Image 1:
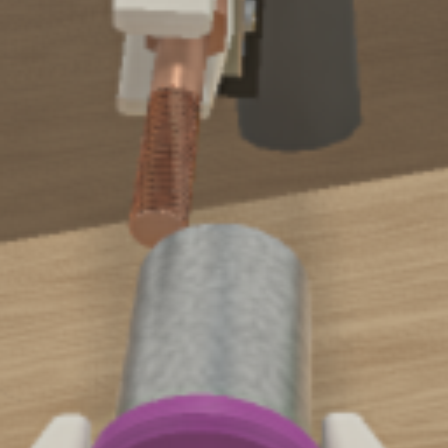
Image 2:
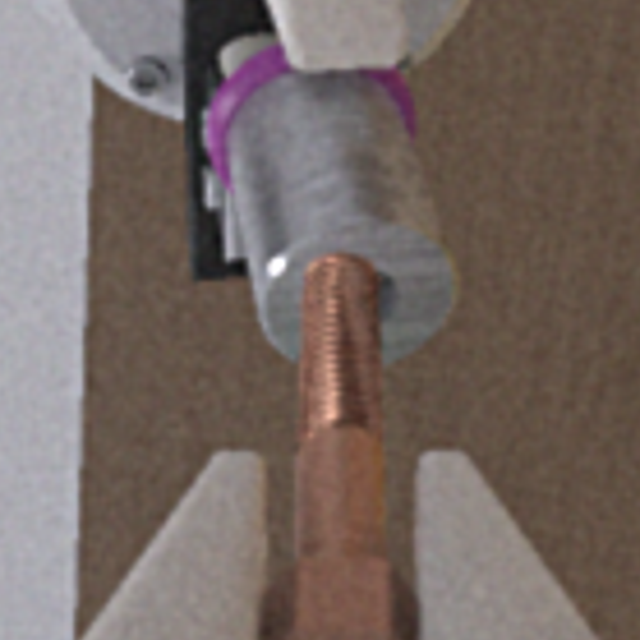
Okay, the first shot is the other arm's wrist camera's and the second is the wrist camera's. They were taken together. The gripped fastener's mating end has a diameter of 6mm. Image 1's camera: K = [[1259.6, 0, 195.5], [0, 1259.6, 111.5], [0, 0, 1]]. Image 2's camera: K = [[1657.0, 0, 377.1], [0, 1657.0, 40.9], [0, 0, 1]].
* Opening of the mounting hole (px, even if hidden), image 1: (223, 288)
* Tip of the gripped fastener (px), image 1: (157, 231)
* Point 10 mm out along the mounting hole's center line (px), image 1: (228, 223)
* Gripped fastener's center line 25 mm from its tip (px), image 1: (180, 62)
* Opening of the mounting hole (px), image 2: (360, 299)
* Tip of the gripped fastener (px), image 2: (341, 279)
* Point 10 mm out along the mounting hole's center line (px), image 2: (384, 385)
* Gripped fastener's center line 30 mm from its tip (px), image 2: (340, 603)
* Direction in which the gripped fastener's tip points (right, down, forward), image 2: [-0.02, -0.54, 0.84]
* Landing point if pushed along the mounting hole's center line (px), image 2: (330, 238)
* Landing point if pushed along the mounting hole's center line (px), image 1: (152, 264)

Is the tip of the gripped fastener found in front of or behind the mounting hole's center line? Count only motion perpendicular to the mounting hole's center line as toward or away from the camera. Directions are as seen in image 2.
In front

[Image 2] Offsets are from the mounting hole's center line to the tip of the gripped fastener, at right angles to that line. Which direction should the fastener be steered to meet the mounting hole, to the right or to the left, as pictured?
It should be steered to the right.

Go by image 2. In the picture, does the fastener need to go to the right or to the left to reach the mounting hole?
It needs to go to the right.
